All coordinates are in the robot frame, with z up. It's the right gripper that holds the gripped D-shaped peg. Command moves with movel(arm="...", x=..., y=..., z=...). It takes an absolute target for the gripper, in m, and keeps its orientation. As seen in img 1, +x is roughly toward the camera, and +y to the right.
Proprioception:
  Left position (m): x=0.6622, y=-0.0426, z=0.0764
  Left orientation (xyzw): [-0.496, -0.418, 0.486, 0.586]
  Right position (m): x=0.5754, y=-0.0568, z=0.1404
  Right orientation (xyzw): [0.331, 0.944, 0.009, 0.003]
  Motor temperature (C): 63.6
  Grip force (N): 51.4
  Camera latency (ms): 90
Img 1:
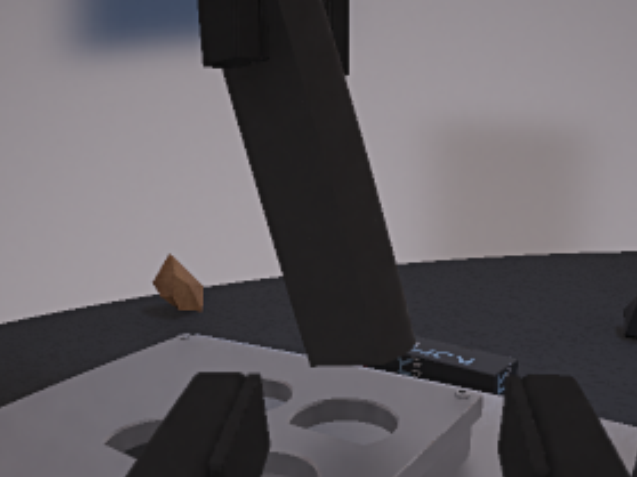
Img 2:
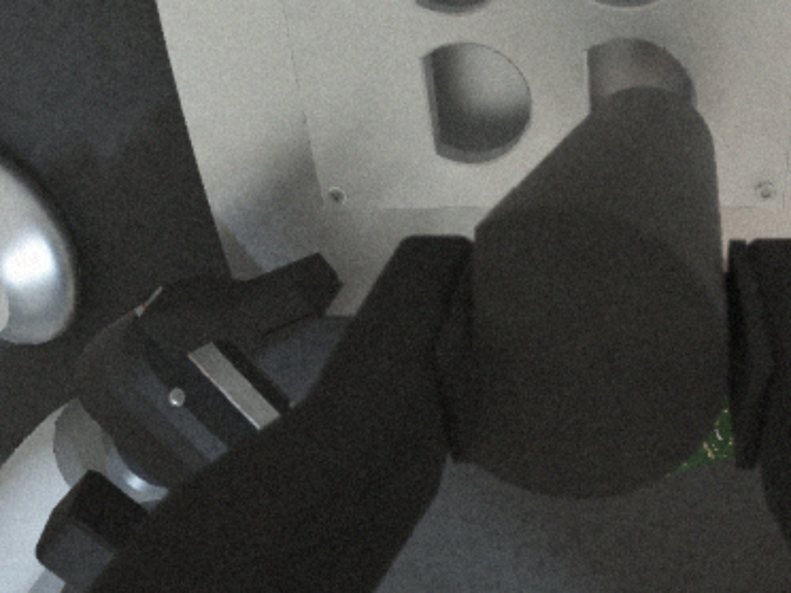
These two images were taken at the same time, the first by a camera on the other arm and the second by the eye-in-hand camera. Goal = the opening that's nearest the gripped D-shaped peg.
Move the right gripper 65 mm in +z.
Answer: movel(arm="right", x=0.5754, y=-0.0568, z=0.2054)
